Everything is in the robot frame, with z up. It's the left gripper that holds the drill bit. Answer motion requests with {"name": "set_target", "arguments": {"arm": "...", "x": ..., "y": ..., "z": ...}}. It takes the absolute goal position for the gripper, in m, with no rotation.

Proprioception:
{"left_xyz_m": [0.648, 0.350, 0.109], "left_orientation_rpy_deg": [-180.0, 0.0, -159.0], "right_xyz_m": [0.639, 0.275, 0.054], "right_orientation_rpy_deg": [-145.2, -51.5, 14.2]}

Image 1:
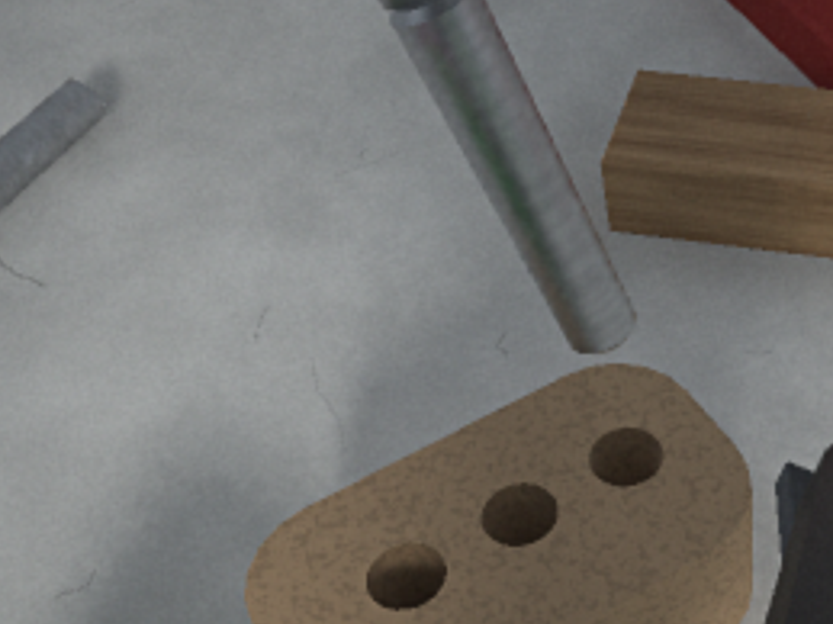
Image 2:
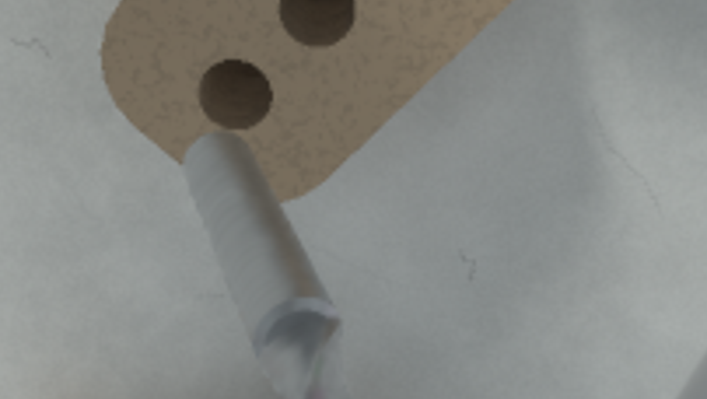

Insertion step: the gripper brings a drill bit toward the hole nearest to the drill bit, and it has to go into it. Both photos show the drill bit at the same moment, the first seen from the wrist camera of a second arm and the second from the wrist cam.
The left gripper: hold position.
{"name": "set_target", "arguments": {"arm": "left", "x": 0.648, "y": 0.350, "z": 0.109}}
